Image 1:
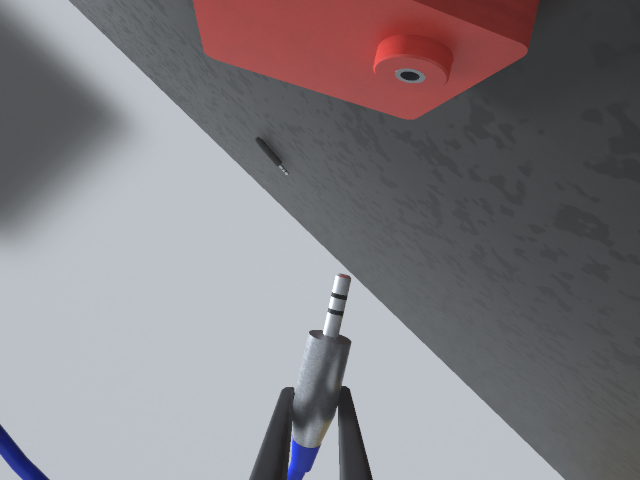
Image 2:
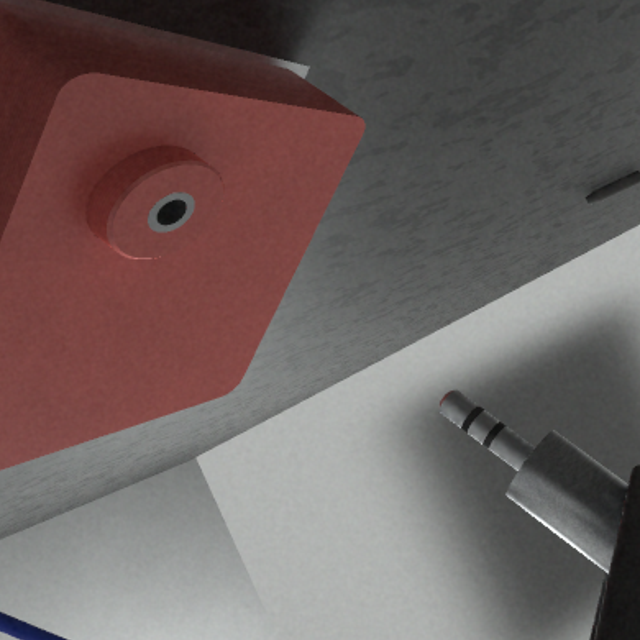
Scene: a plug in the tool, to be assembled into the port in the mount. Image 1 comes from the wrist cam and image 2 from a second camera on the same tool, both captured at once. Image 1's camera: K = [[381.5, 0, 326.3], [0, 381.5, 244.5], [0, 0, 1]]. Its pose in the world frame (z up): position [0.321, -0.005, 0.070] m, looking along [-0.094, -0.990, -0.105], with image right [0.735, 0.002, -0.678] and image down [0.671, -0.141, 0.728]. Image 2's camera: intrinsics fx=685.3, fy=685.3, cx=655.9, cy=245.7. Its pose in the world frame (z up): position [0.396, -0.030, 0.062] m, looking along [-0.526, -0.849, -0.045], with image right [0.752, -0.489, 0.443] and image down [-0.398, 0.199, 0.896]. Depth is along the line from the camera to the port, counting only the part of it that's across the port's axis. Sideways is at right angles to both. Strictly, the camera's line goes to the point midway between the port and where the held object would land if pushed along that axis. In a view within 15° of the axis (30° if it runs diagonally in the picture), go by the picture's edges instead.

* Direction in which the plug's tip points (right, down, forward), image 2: [-0.82, -0.54, 0.17]
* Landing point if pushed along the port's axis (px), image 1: [386, 84]
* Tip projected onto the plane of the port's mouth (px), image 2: [212, 224]
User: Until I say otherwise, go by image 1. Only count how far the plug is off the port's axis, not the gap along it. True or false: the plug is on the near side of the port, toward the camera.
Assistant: False
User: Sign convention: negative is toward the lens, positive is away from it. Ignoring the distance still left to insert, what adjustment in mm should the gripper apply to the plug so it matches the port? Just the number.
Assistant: -6.0
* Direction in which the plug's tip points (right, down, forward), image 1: [0.22, -0.98, -0.02]
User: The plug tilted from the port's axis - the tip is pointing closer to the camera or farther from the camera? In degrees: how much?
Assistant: 0°
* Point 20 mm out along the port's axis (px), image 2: [284, 297]
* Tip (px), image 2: [445, 398]
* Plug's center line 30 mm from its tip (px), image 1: [314, 407]
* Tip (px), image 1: [344, 274]
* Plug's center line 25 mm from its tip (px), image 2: [601, 515]
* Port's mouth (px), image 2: [171, 212]
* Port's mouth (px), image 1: [410, 75]
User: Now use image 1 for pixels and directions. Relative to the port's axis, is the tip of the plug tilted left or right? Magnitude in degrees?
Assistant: 0°
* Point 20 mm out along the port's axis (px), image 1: [387, 173]
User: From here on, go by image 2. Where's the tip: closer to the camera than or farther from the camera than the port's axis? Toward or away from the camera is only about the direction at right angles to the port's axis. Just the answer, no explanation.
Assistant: Farther
